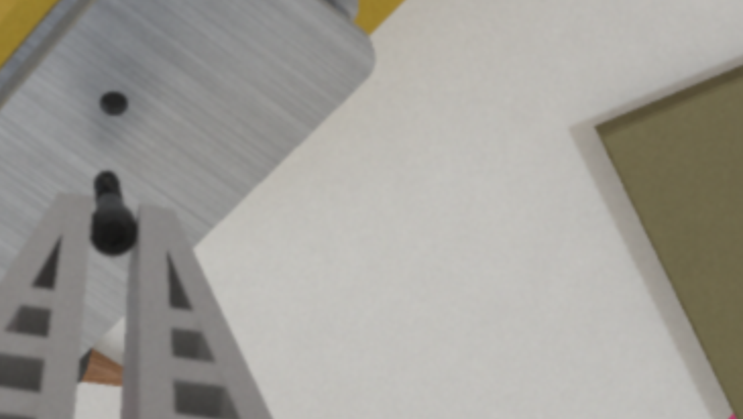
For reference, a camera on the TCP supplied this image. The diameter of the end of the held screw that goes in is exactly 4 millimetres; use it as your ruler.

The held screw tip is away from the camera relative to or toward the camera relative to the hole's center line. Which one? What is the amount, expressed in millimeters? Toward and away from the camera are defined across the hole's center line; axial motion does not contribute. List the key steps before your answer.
Tip at (106, 183), hole at (113, 103)
Gap along the axis ≈ 6.4 mm
Pushed straight in, it lands at (108, 159)
Its miss has a component of 55.7 px away from the camera
Scale that way ≈ 5.56 px/mm
Offset = 55.7 / 5.56 = 10.0 mm
=> Away, 10.0 mm
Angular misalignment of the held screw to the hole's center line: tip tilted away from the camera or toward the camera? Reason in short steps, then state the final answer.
If it were straight, the held screw would be seen about 35° from end-on
It's seen about 13° from end-on
Its back end leans 35 - 13 = 22° toward the camera, so its tip points away from the camera
=> Away
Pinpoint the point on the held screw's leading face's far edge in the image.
(105, 196)
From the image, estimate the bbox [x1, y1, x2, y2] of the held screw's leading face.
[93, 169, 119, 196]
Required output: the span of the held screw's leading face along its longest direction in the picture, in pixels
27 px
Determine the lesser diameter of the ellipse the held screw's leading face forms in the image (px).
26 px
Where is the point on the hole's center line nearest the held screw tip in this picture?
(111, 126)
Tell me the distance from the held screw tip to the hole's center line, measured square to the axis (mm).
10.0 mm
